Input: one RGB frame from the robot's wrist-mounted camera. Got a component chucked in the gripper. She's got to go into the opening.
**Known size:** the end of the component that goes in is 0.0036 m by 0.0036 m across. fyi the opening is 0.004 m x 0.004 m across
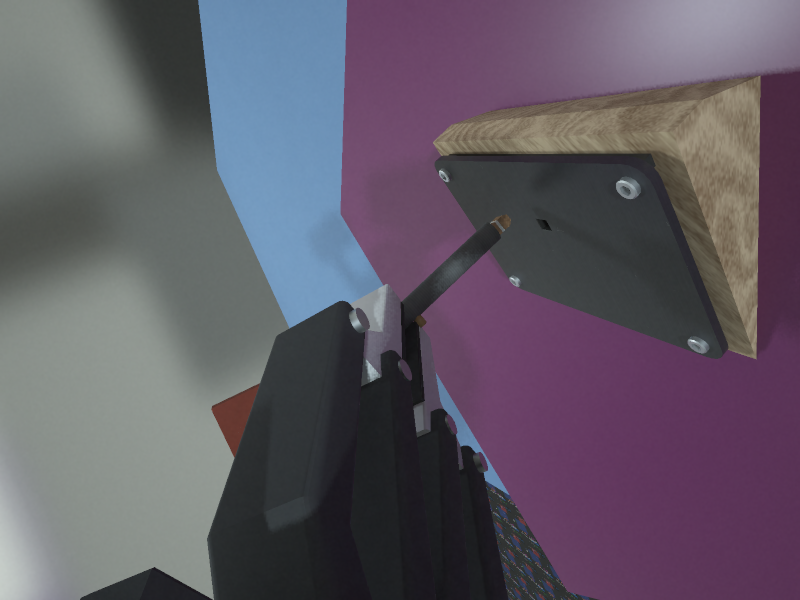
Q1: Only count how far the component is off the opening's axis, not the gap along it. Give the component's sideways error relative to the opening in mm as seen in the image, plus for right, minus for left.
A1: -8.8 mm

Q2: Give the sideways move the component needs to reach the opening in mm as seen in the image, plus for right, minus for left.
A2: +8.8 mm

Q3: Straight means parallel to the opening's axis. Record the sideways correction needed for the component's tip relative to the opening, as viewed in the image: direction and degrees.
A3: Left, 2°
